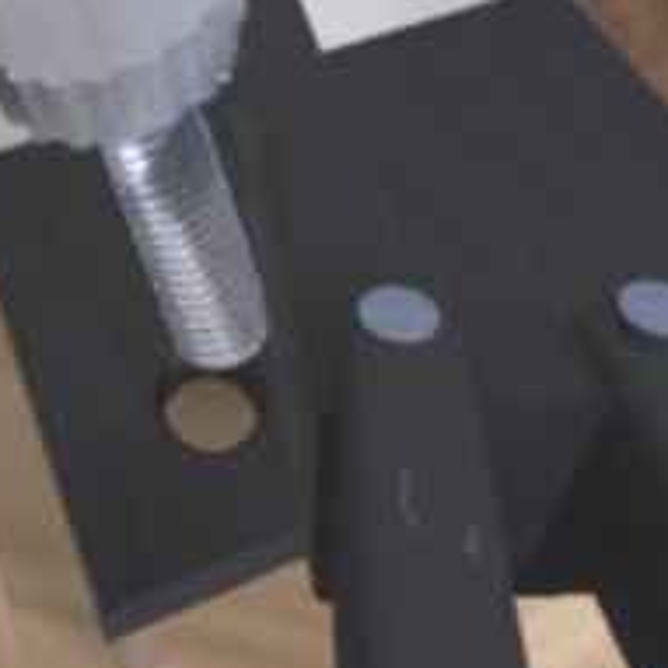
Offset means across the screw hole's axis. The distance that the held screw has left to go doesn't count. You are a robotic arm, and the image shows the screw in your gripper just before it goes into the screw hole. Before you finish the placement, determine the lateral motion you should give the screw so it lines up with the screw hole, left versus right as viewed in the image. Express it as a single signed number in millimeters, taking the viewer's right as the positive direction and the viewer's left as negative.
-0.6 mm
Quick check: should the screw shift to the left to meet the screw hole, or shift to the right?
It should shift to the left.
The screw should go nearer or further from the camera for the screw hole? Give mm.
Further, 3.4 mm.
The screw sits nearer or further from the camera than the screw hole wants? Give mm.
Nearer, 3.4 mm.
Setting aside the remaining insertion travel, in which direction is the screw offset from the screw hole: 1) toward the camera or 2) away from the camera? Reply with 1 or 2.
1
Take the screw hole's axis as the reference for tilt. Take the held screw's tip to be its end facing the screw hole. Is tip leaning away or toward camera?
toward
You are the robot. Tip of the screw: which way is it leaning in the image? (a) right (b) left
a
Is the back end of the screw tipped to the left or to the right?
left
